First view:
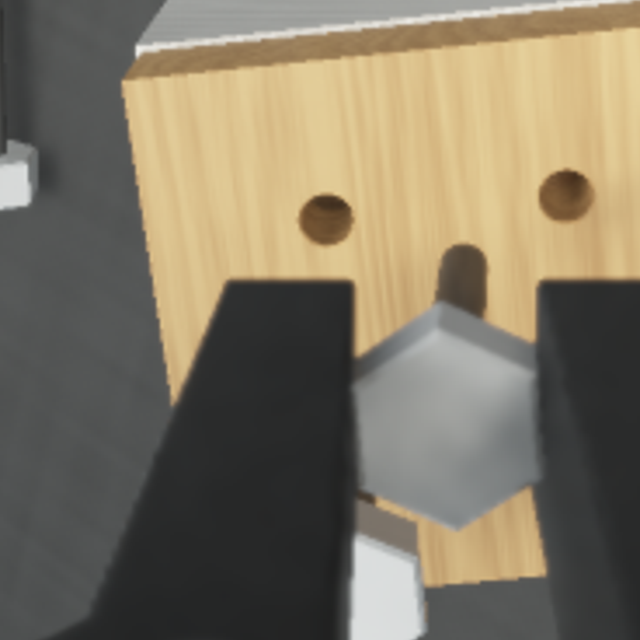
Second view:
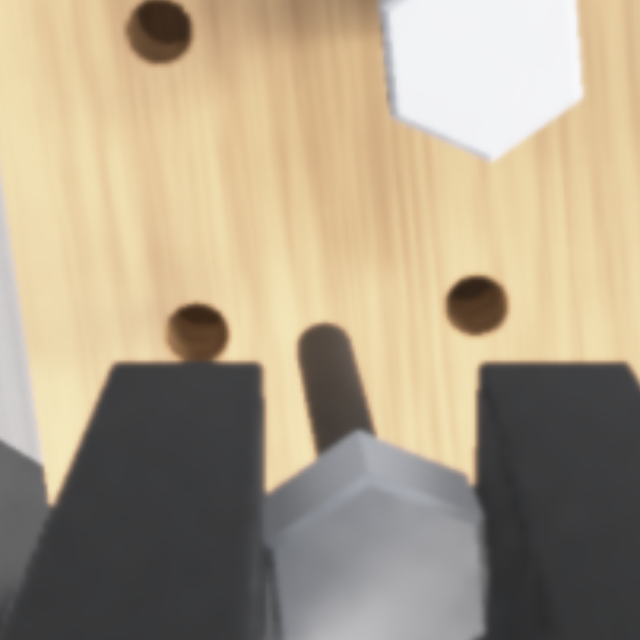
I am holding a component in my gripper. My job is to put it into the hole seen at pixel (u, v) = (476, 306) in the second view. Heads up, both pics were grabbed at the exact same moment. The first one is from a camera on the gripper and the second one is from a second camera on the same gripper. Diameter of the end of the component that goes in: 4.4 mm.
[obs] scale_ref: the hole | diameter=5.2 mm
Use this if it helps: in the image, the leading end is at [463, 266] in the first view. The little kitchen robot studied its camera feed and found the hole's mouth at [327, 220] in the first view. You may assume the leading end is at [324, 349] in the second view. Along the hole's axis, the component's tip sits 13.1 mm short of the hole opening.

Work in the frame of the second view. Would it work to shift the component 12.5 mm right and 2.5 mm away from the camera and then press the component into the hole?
Not yet. Swing the component's tail end 3 degrees left and 4 degrees toward the camera, pivoting on its leading end. Then make that move, and guide it straight in.

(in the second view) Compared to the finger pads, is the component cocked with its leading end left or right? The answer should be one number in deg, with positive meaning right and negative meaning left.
-4
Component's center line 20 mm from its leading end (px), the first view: [456, 336]
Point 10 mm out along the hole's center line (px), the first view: [323, 253]
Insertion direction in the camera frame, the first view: [0.00, -0.32, 0.95]
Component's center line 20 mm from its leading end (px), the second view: [347, 450]
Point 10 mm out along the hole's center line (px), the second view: [486, 340]
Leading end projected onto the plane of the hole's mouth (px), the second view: [322, 303]
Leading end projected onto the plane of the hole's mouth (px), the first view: [458, 222]

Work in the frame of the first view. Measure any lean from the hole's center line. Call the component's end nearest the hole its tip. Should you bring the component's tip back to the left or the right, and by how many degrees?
The left, 4°

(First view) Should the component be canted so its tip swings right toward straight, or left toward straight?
Left
